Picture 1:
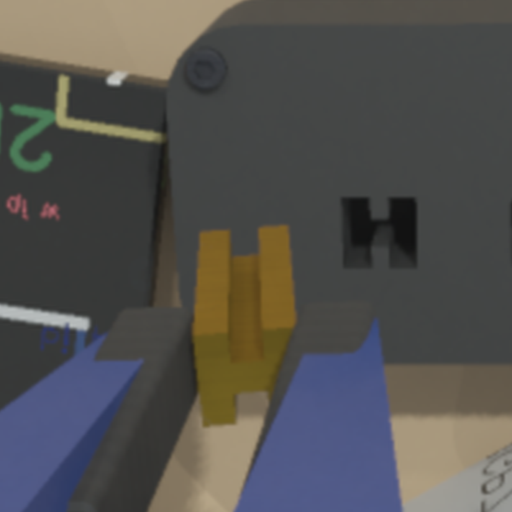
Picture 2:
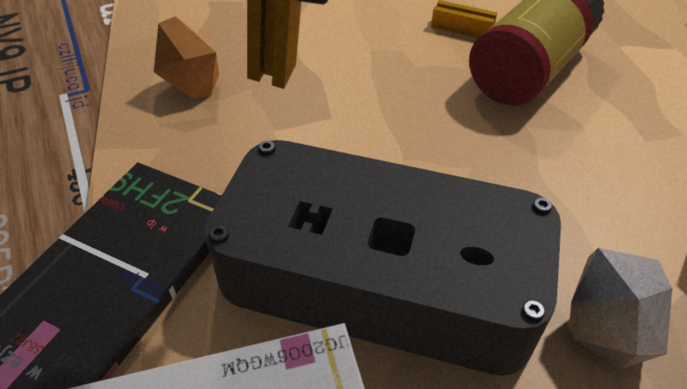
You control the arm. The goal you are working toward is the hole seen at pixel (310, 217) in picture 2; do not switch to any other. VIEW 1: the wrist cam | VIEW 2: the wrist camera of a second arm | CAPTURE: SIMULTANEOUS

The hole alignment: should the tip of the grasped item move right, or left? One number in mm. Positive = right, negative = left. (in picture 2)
+7
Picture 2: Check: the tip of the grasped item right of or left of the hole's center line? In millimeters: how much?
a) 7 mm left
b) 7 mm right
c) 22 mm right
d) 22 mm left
a
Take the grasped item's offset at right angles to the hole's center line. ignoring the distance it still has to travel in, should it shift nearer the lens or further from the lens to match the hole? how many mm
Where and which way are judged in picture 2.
nearer the lens, 12 mm
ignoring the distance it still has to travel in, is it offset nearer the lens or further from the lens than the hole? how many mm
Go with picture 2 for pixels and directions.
further from the lens, 12 mm
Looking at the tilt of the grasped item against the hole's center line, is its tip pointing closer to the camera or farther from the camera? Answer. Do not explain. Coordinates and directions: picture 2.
Farther
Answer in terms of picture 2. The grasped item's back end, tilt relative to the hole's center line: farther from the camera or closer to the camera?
Closer
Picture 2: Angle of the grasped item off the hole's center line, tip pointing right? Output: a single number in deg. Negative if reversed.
-7
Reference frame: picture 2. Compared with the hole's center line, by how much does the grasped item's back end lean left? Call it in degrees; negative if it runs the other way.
-7
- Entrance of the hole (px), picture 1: (379, 233)
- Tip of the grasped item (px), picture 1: (247, 268)
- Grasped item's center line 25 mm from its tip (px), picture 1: (249, 365)
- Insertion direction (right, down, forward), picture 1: [0.00, -0.31, 0.95]
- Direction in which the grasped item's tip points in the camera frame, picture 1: [-0.15, -0.35, 0.93]
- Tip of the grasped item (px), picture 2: (271, 71)
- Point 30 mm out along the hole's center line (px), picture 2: (306, 136)
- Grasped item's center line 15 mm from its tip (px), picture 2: (274, 19)
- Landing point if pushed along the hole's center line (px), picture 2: (283, 188)
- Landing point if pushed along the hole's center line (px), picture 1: (293, 171)
